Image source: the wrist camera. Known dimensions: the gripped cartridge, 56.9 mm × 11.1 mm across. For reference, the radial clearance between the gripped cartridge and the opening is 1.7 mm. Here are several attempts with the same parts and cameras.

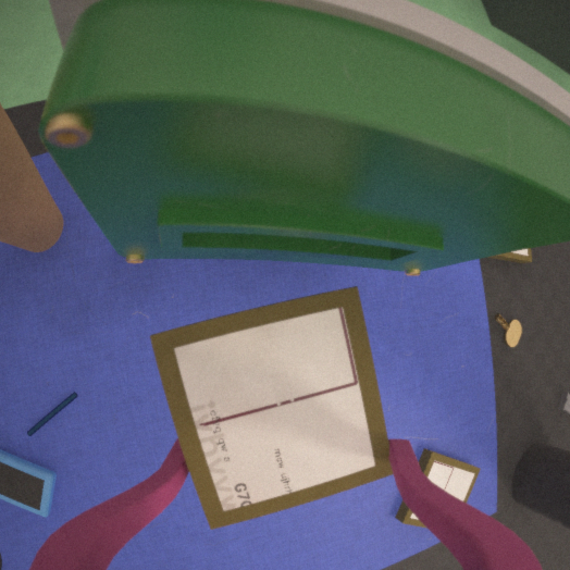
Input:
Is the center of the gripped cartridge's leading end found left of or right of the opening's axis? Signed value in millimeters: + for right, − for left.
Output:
-12.8
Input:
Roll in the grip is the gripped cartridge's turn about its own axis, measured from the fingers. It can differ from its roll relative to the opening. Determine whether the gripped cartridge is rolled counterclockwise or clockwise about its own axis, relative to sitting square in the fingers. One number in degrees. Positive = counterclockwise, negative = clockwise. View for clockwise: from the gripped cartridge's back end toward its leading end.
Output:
-14
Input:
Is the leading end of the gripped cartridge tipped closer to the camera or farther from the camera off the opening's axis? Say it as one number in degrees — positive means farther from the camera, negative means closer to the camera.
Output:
-3
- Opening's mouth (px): [303, 245]
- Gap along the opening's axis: 15.7 mm

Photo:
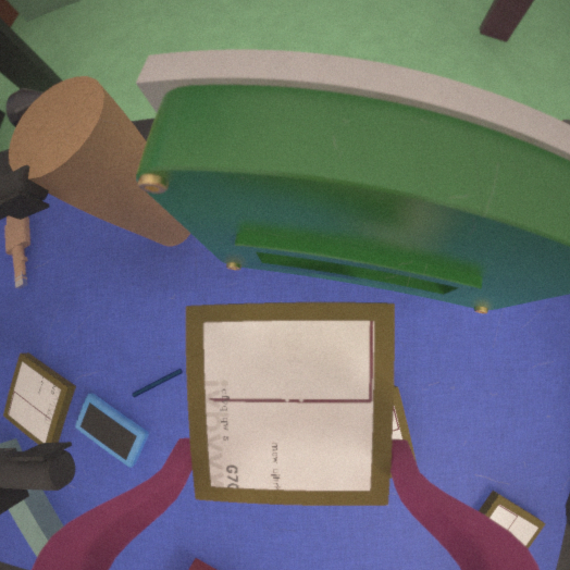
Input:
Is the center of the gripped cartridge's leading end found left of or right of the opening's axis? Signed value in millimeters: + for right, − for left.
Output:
-18.0
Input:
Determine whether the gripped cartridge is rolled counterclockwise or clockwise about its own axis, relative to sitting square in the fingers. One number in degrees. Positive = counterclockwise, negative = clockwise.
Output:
2
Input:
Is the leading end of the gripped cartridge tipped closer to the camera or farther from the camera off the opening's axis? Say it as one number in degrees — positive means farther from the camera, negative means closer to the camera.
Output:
-2
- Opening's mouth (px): [357, 272]
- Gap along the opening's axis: 13.8 mm

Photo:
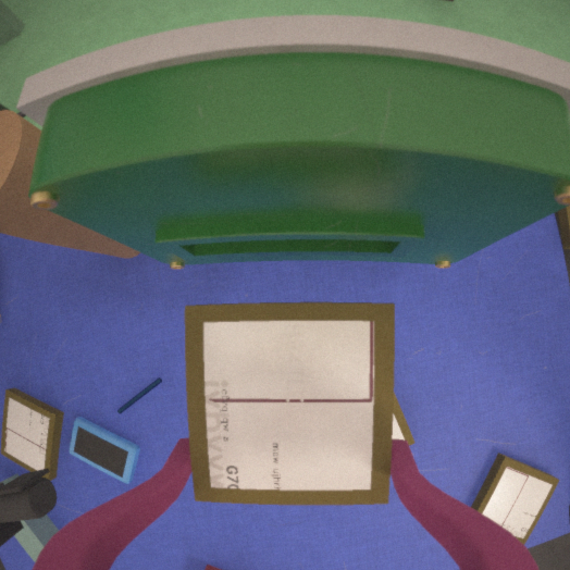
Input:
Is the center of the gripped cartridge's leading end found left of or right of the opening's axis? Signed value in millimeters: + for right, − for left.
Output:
0.0
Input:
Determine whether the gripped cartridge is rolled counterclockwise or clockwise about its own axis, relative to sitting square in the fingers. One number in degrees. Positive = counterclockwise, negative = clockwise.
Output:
0
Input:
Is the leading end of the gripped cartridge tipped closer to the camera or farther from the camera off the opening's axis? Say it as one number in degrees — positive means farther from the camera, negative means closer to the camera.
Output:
0
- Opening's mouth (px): [289, 246]
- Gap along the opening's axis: 16.6 mm

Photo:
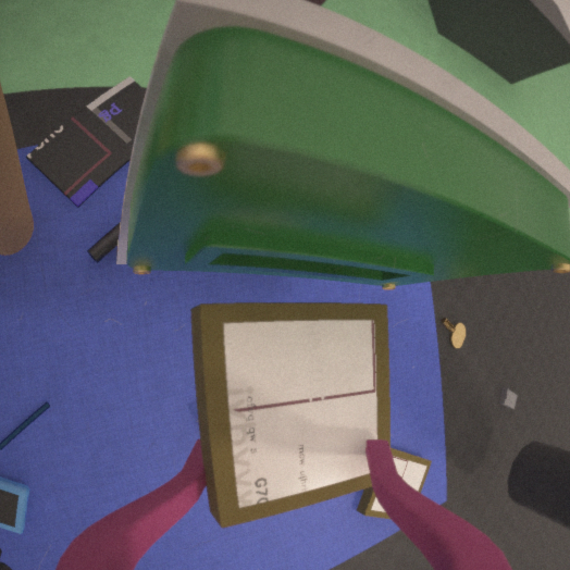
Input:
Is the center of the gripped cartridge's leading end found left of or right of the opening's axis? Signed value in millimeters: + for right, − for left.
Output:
-6.1
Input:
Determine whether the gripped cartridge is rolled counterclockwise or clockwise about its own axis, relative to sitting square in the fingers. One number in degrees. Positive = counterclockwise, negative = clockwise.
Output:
-31
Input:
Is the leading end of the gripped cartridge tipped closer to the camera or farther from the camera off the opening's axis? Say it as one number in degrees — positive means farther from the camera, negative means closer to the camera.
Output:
0
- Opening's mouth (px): [318, 267]
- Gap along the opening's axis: 10.6 mm

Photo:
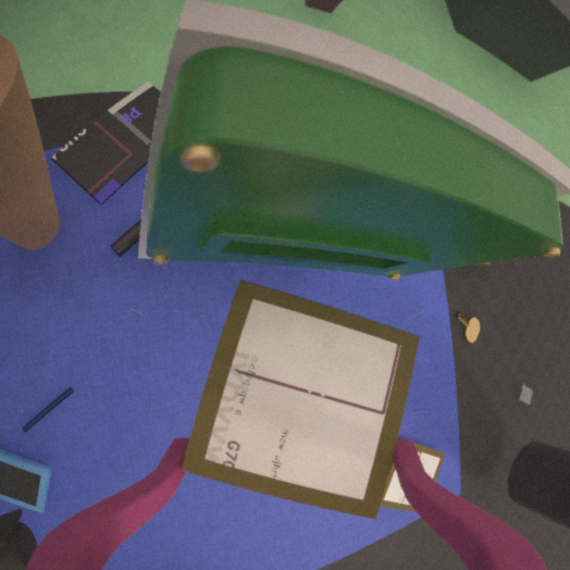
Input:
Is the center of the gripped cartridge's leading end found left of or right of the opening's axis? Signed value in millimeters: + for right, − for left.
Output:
2.8
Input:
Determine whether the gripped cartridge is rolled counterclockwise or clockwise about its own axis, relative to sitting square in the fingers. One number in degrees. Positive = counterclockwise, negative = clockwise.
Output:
-10
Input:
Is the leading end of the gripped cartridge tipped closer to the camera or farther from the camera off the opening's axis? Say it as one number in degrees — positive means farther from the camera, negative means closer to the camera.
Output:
17
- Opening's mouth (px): [320, 255]
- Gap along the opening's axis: 17.7 mm

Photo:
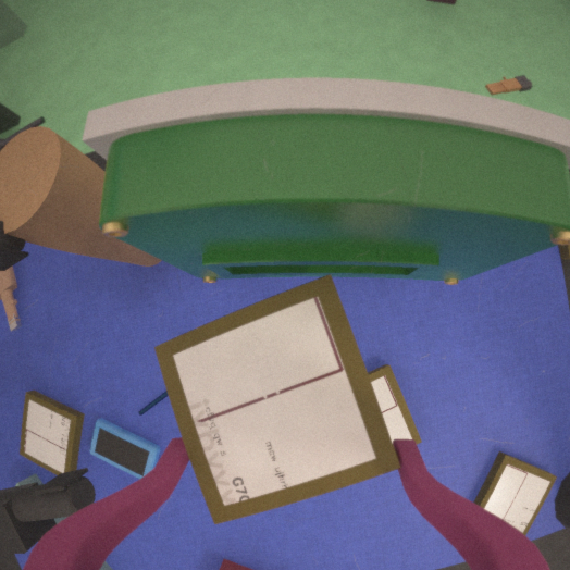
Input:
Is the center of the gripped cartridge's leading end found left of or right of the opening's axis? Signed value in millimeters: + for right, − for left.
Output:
-24.2
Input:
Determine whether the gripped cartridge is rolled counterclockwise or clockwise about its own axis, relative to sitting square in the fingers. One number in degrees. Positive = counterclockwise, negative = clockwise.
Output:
7
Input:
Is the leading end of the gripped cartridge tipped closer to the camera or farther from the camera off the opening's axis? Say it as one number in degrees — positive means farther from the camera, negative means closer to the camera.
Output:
11
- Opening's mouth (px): [320, 269]
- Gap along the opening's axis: 14.8 mm

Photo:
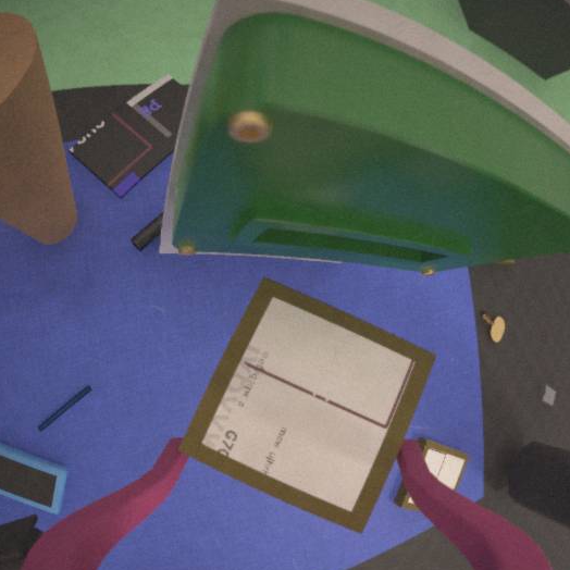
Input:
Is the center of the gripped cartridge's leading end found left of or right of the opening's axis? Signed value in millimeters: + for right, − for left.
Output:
-3.3
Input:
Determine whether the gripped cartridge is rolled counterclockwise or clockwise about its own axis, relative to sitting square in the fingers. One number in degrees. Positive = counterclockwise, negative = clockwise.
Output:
-4
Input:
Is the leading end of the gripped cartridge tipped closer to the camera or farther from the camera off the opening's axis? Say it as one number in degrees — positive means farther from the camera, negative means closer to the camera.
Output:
19
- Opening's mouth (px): [359, 246]
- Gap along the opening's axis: 21.3 mm
